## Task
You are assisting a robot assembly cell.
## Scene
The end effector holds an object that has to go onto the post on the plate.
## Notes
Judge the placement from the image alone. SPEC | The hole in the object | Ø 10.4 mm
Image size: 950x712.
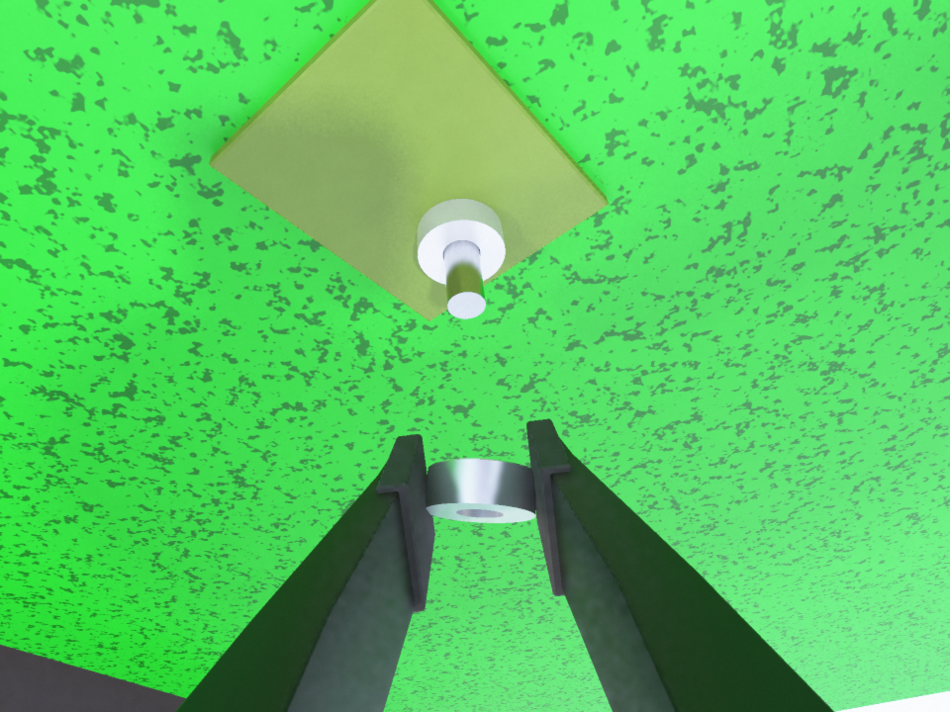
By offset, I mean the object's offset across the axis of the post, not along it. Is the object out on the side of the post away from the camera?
Yes

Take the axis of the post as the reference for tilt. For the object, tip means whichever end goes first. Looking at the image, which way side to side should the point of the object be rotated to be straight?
Left

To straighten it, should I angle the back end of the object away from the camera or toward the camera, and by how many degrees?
Toward the camera, 18 degrees

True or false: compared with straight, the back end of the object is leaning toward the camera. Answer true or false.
false

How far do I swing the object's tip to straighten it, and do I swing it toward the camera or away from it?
18°, away from the camera
